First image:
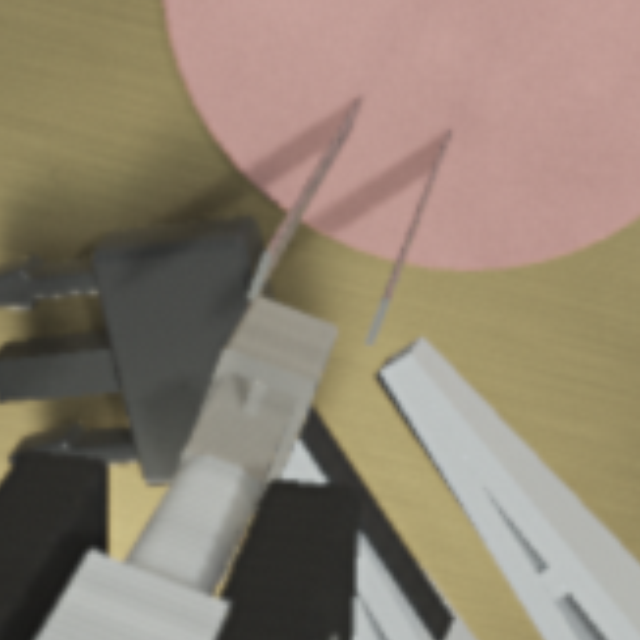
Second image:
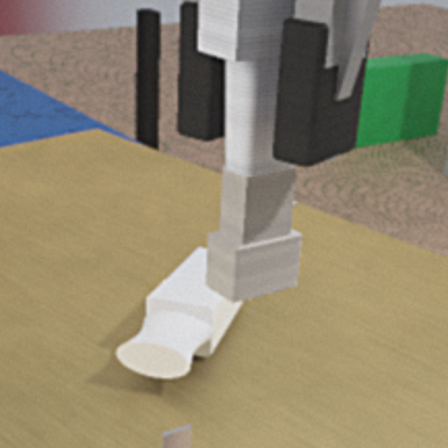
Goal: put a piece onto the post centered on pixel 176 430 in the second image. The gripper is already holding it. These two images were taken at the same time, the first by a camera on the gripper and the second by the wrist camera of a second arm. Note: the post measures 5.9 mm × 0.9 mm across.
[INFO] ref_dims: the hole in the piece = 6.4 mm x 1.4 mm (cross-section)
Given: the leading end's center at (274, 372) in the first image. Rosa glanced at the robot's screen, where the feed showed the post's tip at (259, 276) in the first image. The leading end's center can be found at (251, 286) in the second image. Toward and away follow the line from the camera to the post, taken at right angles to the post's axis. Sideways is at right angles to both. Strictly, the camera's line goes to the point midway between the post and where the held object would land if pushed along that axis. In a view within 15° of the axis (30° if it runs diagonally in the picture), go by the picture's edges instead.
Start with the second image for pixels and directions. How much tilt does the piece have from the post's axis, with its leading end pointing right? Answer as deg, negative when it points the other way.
0.1
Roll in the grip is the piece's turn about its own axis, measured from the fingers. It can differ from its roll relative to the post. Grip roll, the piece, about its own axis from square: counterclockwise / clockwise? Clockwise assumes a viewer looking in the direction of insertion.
clockwise
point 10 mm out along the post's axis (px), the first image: (231, 325)
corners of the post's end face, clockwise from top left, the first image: (264, 251), (272, 254), (255, 301), (247, 298)
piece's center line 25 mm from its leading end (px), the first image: (171, 583)
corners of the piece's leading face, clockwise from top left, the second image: (203, 286), (268, 270), (298, 287), (232, 304)
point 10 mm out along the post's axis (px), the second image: (178, 378)
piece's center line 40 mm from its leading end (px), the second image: (272, 3)
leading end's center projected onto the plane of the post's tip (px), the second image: (239, 434)
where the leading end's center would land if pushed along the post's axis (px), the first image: (344, 229)
